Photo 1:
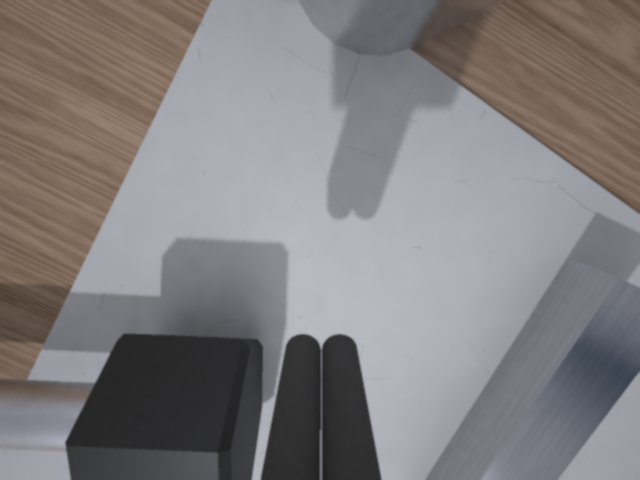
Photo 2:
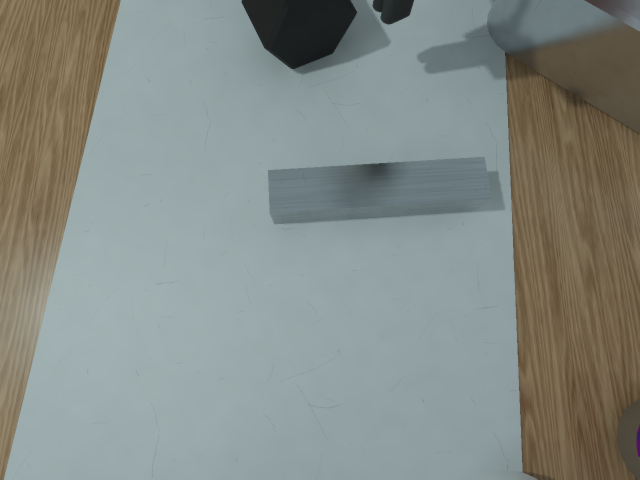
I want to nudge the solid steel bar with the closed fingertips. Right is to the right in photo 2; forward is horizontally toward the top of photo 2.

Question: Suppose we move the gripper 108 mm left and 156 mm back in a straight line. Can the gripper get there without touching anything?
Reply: Yes.
